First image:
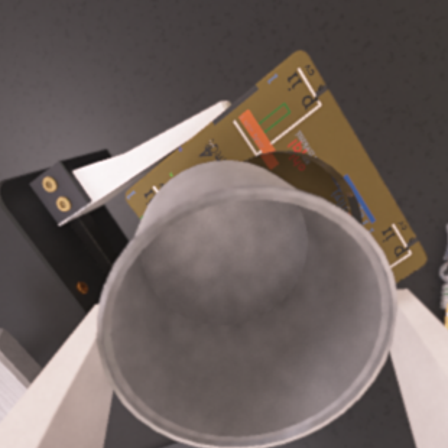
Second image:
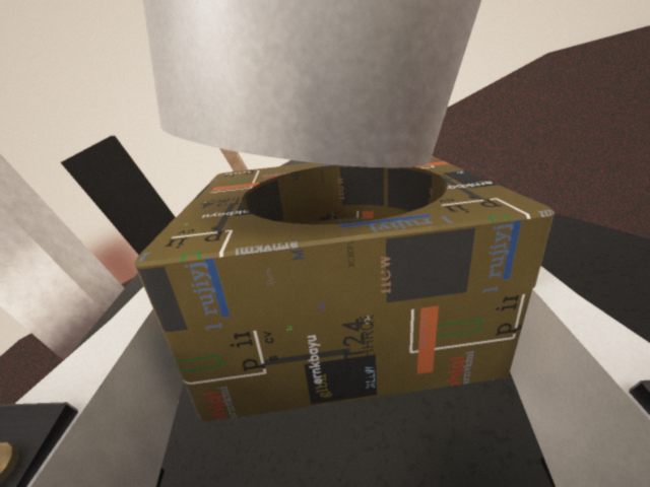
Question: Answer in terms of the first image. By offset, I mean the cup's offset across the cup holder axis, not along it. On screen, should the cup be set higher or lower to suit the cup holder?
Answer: higher

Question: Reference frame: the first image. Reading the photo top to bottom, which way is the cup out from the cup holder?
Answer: Toward the bottom

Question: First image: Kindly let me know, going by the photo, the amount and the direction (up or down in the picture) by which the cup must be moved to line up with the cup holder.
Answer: Up, 1.5 mm

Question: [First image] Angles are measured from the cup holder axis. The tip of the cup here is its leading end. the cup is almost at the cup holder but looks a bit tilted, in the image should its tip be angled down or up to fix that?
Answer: its tip should be angled down.

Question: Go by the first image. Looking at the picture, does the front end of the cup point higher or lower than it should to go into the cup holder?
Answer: higher

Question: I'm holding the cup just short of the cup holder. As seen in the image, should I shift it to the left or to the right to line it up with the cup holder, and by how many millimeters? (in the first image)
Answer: To the right, 18.2 mm

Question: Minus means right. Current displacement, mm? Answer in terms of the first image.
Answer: 18.2 mm

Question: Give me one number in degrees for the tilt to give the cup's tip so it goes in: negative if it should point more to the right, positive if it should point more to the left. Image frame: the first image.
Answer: -8.0°

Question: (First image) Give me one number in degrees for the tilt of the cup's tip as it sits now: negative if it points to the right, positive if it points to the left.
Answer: +8.0°

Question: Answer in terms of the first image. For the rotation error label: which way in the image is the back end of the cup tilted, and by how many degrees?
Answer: Right, 8.0°
